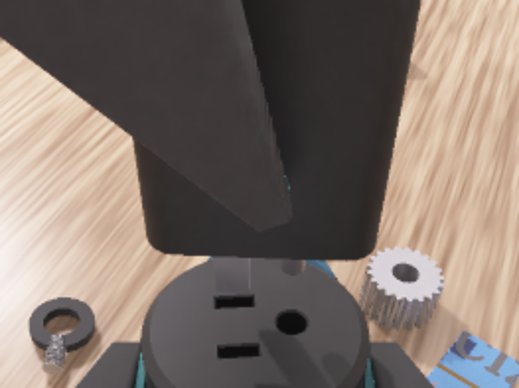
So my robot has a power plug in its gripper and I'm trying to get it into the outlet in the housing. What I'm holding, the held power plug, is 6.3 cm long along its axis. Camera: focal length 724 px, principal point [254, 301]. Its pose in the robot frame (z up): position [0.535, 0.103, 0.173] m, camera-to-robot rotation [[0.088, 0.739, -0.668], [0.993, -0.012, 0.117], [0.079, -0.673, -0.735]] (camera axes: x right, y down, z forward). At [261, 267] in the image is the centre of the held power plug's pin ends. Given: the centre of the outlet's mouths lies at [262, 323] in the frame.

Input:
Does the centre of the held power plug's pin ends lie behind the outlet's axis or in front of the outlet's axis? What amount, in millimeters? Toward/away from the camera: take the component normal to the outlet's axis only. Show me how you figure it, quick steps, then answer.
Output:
Tip at [261, 267], outlet at [262, 323]
Gap along the axis ≈ 10.6 mm
Pushed straight in, it lands at [260, 304]
Its miss has a component of 19.6 px away from the viewer
Scale that way ≈ 3.77 px/mm
Offset = 19.6 / 3.77 = 5.2 mm
So: behind, 5.2 mm

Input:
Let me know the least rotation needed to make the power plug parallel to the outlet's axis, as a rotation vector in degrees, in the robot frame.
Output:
[0, -1, 0]

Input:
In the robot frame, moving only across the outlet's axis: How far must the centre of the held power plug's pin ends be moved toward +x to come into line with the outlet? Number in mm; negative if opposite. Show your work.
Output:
Move to the right ≈ 0.4 mm, along [0.11, 0.99, 0.07]
Move away from the viewer ≈ -5.2 mm, along [-0.99, 0.11, 0.01]
x: 0.4 × 0.11 + -5.2 × -0.99 = 5.2 mm
So: +5.2

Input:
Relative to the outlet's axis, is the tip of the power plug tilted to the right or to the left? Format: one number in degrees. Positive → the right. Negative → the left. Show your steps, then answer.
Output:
Tip at [261, 267]
50 mm back along its center line: [267, 18]
If it were straight, that would be at [268, 16]
The difference has a component of 0.5 px to the left
At about 7.15 px/mm, that's 0.5 / 7.15 = 0.1 mm
Its rear end leans asin(0.1 / 50) = 0° that way
So: 0

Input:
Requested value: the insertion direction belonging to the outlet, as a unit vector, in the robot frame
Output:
[0.00, 0.07, -1.00]

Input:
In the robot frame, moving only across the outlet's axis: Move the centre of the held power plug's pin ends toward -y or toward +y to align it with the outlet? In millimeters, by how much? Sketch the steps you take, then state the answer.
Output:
Move to the right ≈ 0.4 mm, along [0.11, 0.99, 0.07]
Move away from the viewer ≈ -5.2 mm, along [-0.99, 0.11, 0.01]
y: 0.4 × 0.99 + -5.2 × 0.11 = -0.2 mm
So: -y, 0.2 mm

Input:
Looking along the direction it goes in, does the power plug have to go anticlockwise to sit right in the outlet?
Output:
Yes
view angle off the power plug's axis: 44°
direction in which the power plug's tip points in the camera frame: [-0.01, 0.66, 0.75]
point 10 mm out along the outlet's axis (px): [263, 289]
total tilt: 1°
